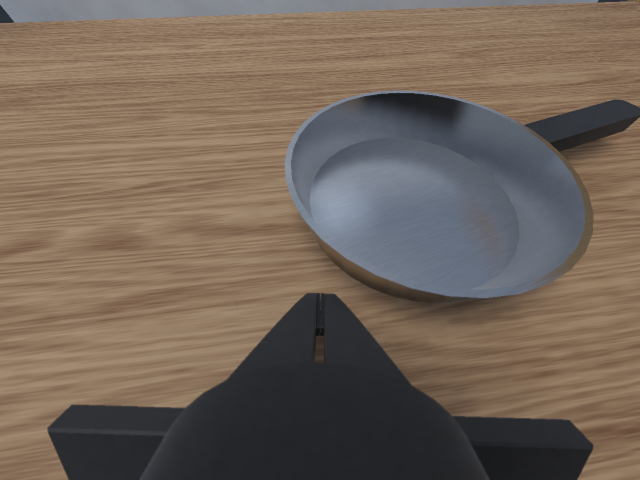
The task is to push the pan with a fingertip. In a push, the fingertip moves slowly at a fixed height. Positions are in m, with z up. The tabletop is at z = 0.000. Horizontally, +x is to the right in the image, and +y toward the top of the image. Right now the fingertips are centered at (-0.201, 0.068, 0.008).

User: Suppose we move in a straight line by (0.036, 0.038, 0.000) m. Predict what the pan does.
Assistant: It slides along with almost no turn.

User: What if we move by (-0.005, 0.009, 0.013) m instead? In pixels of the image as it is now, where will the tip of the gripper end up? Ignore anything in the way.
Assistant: (310, 269)
